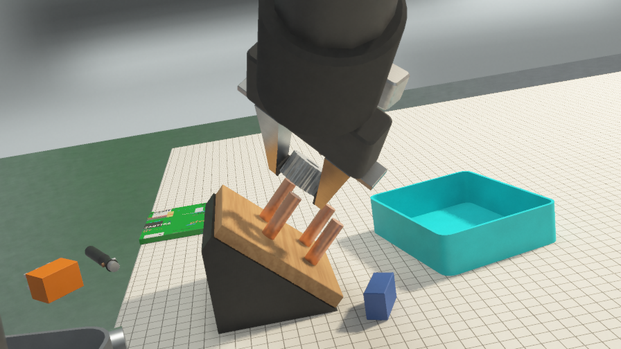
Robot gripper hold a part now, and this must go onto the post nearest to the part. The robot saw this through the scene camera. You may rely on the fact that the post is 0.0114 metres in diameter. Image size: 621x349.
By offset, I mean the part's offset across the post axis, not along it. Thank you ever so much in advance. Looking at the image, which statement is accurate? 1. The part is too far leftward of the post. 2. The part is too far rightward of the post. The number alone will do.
1
